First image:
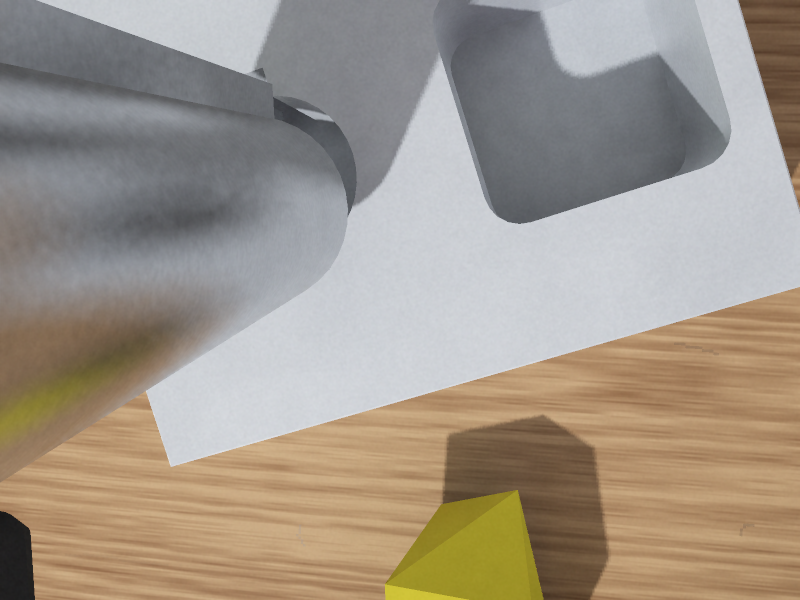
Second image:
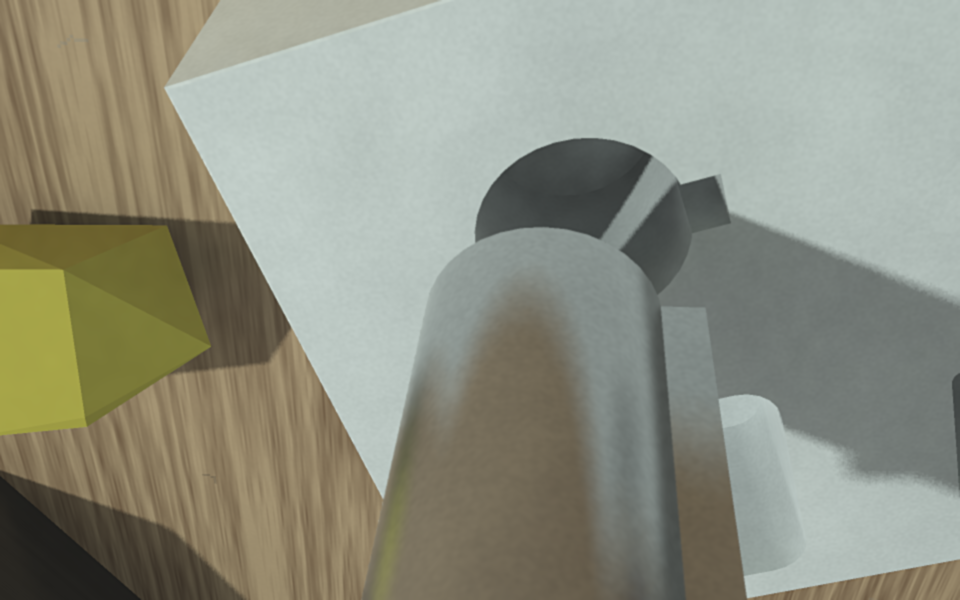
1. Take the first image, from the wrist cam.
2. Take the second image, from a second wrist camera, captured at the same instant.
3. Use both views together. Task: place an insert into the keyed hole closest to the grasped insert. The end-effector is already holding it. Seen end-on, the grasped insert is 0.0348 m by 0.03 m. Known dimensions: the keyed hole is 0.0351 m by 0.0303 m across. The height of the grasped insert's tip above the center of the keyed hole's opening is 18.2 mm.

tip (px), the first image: (256, 211)
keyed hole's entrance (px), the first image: (275, 179)
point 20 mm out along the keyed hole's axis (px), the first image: (238, 172)
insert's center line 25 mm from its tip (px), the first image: (200, 221)
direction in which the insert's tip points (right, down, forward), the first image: [0.12, -0.16, 0.98]
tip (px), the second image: (542, 327)
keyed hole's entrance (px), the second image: (583, 236)
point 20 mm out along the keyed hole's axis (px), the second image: (594, 322)
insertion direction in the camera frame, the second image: [0.02, -0.58, 0.81]
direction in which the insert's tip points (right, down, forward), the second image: [0.09, -0.59, 0.80]
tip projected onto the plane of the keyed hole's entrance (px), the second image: (538, 249)
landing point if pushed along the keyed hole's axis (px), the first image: (288, 213)
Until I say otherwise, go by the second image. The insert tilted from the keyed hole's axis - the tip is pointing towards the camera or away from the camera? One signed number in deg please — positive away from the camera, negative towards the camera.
-0.6
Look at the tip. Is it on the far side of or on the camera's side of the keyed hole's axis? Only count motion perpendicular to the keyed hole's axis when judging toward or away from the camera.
far side
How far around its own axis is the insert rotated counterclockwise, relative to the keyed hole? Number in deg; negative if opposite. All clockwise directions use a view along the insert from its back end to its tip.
-16.0
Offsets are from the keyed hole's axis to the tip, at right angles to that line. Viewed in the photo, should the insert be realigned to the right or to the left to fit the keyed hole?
Right
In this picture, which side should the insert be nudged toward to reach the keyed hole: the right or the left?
It should be nudged toward the right.
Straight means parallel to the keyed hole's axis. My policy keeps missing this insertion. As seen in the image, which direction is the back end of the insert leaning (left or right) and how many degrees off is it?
Left, 4.5 degrees
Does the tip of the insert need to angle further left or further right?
Further left
